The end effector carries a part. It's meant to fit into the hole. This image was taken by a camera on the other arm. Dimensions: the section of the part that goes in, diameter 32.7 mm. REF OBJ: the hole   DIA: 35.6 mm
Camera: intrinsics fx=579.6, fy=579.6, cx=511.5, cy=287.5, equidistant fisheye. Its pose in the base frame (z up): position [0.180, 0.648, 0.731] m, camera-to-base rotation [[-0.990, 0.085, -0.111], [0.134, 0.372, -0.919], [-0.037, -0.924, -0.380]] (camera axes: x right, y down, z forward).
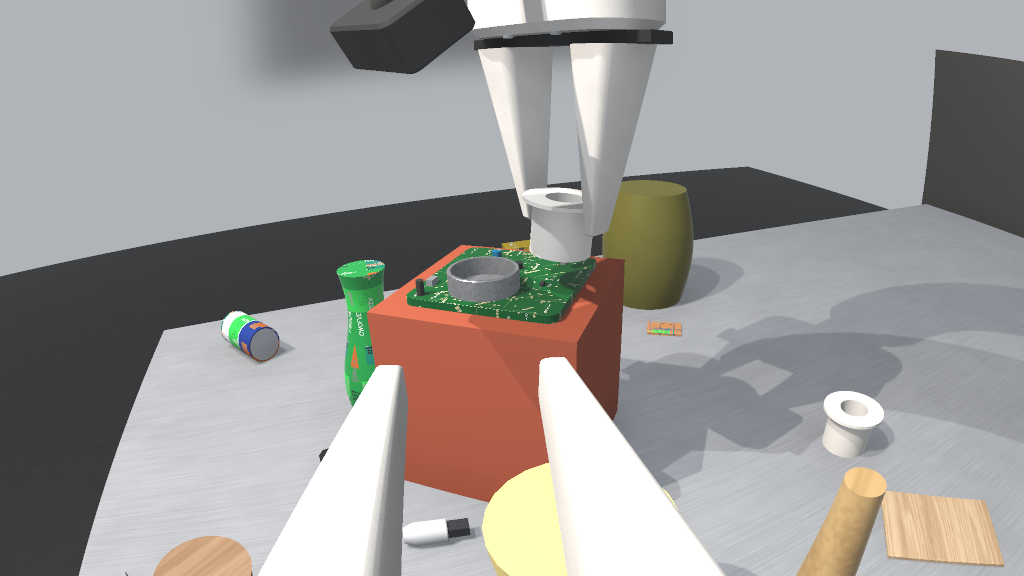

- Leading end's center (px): [560, 251]
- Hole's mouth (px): [482, 268]
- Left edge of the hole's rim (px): [450, 269]
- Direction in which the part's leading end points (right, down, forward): [-0.06, 0.92, 0.39]
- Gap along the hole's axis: 8.7 mm
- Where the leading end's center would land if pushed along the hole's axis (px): [560, 266]
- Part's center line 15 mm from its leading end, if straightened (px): [559, 224]

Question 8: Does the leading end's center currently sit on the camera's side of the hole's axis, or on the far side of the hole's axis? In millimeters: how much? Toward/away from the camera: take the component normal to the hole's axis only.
1.9 mm to the camera's side

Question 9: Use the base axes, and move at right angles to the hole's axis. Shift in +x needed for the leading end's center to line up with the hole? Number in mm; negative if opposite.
+41.2

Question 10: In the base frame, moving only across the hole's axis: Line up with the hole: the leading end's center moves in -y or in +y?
-y

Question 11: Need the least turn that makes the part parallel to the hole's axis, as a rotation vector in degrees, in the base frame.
[2, 5, 0]

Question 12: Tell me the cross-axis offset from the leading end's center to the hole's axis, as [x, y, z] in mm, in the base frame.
[41.2, -7.6, 0.0]

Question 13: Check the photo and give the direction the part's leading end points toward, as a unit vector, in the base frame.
[0.09, -0.03, -1.00]

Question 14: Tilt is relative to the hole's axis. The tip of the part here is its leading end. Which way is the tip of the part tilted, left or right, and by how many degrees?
Left, 6 degrees

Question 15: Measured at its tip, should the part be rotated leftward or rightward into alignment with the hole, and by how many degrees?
Rightward, 6°
